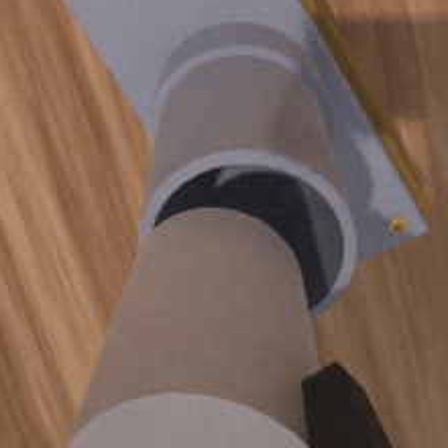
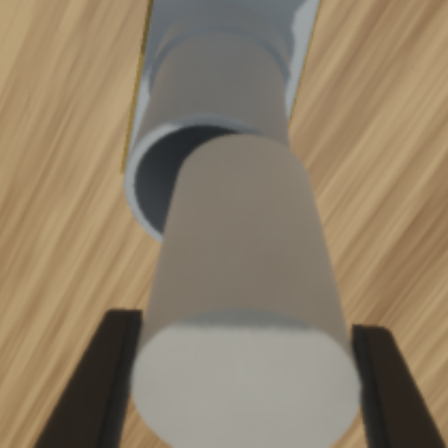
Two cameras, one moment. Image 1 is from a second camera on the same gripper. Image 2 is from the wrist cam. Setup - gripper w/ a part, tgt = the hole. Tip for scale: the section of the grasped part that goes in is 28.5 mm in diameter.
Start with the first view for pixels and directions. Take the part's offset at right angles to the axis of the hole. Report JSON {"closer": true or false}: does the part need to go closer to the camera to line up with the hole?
{"closer": true}
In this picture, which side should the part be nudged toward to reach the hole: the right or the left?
It should be nudged toward the right.
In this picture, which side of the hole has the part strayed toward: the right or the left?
It has strayed toward the left.
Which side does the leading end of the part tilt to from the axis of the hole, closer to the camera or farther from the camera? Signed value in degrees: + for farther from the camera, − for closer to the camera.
1
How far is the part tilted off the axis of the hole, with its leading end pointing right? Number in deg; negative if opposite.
3
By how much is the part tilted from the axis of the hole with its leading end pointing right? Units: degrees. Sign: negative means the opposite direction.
3
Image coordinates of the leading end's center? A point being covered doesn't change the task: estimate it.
[216, 282]
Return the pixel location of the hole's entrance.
[246, 249]
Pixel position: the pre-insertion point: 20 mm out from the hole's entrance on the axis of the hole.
[252, 352]
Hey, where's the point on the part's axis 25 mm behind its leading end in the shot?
[204, 422]
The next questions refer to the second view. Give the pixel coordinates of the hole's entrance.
[207, 190]
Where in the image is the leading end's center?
[243, 190]
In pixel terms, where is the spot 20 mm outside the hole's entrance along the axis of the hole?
[197, 277]
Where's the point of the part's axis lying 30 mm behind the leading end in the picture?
[244, 347]
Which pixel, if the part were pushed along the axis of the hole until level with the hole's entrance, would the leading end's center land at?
[243, 187]
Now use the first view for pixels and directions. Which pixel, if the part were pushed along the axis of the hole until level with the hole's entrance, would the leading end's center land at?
[217, 278]
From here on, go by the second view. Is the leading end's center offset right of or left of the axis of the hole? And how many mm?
Right, 6.9 mm
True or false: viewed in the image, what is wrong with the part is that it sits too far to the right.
True
